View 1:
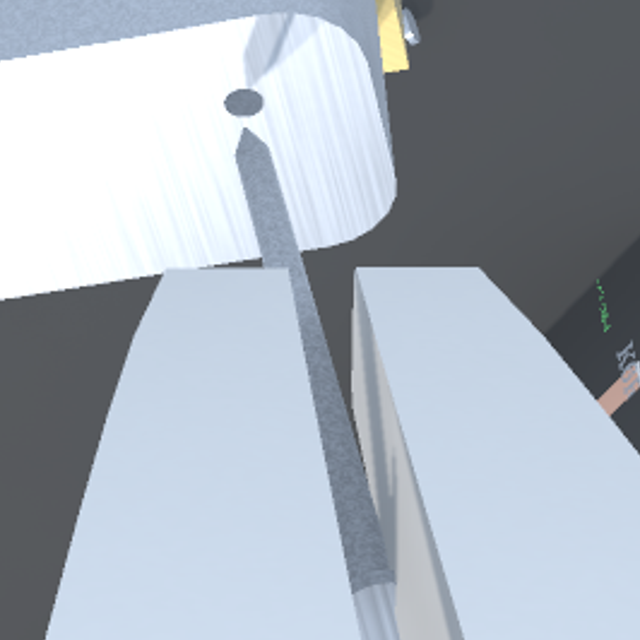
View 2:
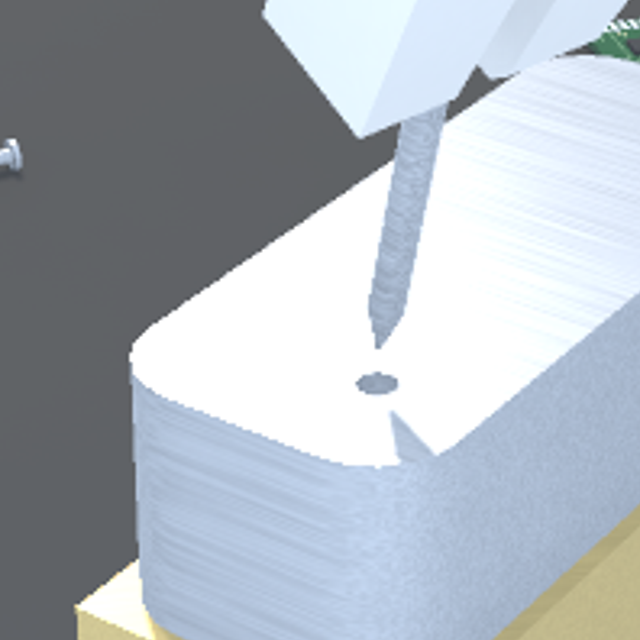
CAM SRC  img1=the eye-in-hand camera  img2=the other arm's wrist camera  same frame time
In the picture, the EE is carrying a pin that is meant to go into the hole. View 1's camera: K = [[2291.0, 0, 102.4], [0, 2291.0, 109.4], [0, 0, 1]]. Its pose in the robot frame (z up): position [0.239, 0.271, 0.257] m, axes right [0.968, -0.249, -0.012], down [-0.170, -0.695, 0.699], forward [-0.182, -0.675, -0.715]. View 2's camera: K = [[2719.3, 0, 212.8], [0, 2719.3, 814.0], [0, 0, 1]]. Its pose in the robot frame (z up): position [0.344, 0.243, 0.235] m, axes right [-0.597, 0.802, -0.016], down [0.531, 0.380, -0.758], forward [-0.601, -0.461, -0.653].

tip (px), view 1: (245, 129)
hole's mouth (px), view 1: (244, 103)
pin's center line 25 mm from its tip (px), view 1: (302, 332)
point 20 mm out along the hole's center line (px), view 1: (254, 323)
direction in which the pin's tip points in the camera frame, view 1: [-0.08, -0.47, 0.88]
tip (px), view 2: (378, 348)
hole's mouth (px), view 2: (377, 383)
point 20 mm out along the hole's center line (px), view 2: (385, 90)
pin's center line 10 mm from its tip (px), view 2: (401, 232)
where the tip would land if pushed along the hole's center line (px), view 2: (377, 383)
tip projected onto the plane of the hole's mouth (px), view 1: (244, 102)
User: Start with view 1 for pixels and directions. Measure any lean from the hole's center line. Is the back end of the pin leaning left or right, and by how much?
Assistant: Right, 6°
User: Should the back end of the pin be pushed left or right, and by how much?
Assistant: Left, 6°
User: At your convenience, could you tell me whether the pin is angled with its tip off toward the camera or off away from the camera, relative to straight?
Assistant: Away
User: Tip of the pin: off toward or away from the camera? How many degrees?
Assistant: Away, 16°
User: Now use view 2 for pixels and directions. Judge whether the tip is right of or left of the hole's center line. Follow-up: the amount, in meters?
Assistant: 0.000 m
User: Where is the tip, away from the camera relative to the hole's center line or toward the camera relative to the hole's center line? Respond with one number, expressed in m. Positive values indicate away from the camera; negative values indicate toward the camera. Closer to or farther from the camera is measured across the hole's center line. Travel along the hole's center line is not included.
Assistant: 0.000
